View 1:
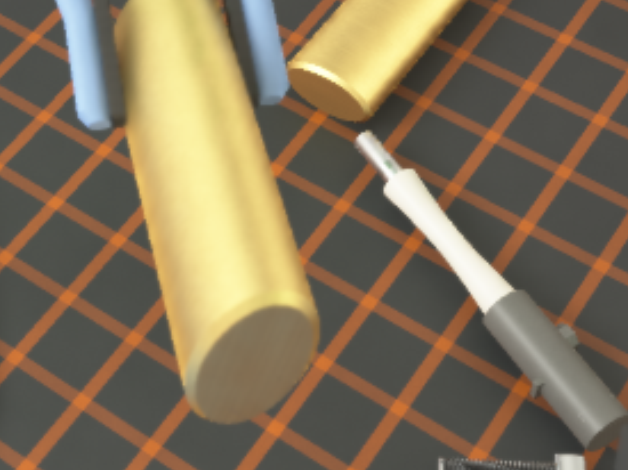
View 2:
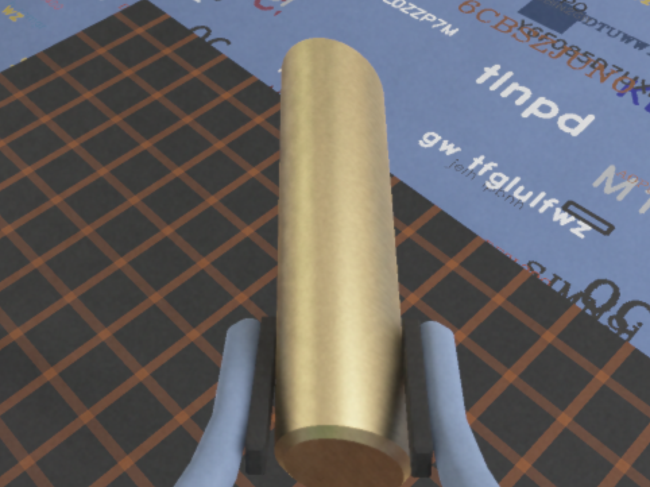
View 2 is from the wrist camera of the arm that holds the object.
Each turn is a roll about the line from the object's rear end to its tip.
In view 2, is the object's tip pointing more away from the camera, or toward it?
away

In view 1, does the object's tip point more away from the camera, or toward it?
toward

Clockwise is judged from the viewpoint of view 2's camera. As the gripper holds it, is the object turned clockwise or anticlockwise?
anticlockwise
